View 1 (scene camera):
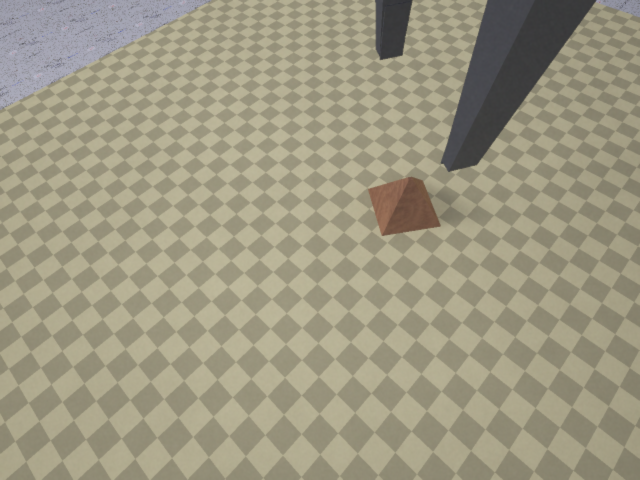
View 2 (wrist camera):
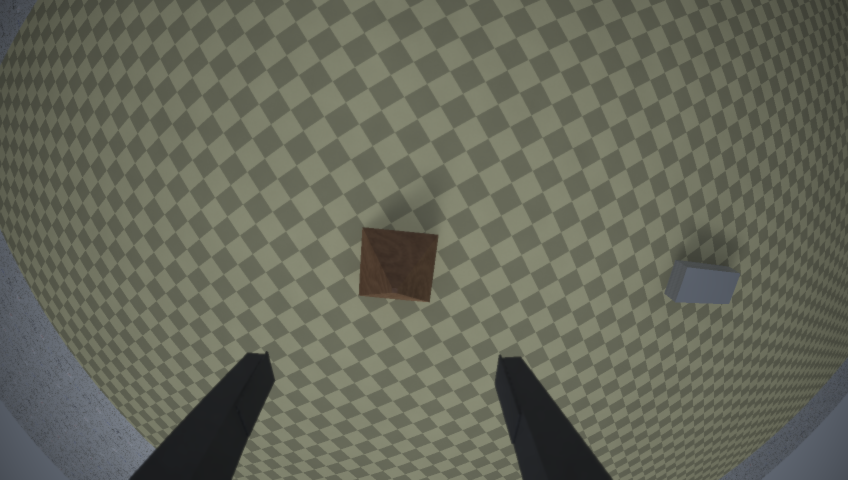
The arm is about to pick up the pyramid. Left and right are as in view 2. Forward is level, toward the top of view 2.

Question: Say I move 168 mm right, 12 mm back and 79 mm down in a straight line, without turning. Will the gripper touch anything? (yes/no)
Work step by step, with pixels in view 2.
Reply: Path of the gripper's tip: (381, 372) to (668, 282)
Height above the table: 79 mm to 1 mm
After 159 mm, a finger hits the eraser at (691, 295).
Answer: yes
